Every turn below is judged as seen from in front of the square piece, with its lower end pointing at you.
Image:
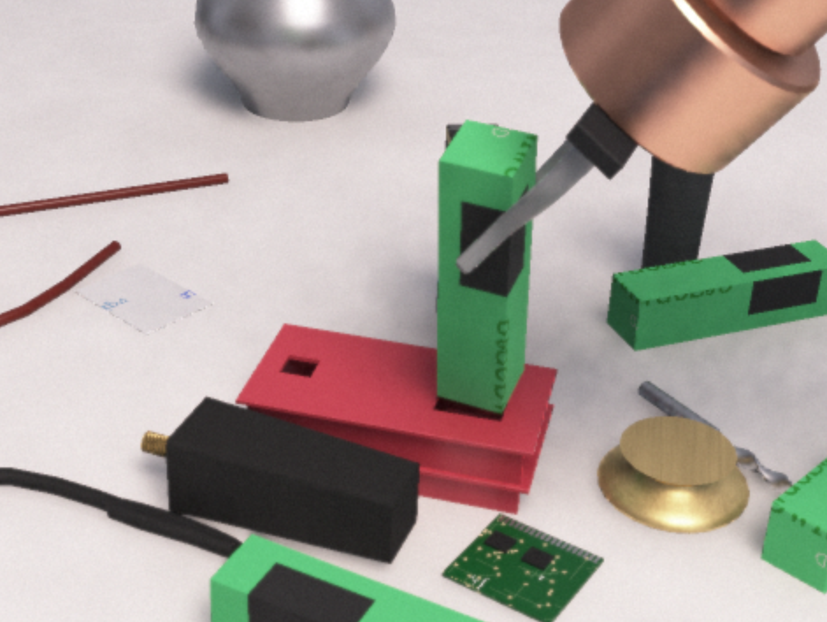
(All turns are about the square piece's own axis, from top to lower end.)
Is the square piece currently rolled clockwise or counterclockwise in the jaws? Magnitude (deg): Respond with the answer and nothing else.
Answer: 0 degrees
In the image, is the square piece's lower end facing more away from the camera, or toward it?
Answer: Away
